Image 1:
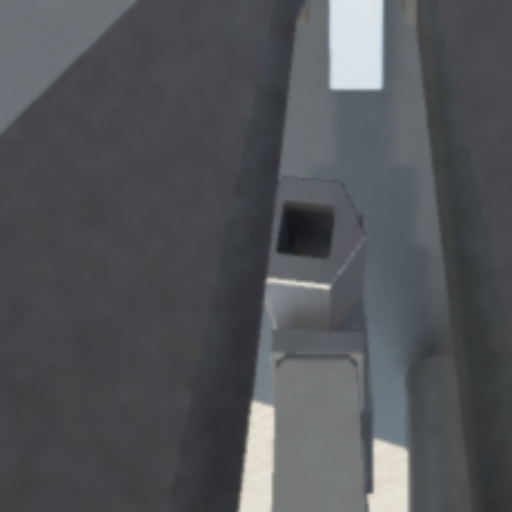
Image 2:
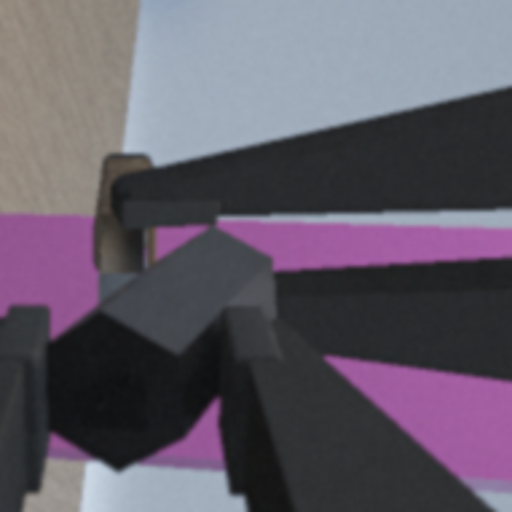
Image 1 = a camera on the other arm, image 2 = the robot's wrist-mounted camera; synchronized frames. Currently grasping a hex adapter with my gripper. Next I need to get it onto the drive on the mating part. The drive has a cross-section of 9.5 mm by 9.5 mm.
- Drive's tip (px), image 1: (356, 71)
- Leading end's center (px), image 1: (306, 229)
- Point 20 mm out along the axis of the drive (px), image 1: (356, 149)
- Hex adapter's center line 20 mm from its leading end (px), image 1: (309, 264)
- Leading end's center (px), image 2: (218, 289)
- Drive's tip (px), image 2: (122, 297)
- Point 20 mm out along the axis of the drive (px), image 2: (121, 332)
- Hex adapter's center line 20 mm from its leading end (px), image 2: (180, 325)
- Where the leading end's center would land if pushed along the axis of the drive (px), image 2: (209, 251)
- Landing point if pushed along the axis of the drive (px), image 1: (302, 135)

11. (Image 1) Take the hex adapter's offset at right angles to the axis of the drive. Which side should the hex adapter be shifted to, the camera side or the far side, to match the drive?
The far side, 16.0 mm.

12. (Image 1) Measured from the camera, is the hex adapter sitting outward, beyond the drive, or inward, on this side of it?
Inward

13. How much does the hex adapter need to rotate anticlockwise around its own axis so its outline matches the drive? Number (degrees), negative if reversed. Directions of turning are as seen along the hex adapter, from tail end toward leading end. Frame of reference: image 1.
-6.1

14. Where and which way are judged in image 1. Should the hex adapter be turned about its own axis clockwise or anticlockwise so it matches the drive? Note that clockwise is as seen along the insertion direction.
Clockwise

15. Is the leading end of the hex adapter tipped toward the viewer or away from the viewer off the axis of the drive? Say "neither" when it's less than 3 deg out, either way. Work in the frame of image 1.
Toward

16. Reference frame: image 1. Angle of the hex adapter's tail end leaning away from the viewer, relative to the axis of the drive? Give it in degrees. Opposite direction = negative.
20.3

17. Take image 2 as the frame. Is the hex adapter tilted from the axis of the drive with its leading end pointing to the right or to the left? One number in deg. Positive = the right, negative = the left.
20.1

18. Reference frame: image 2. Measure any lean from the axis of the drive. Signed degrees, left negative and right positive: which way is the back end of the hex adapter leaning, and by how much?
-20.1°
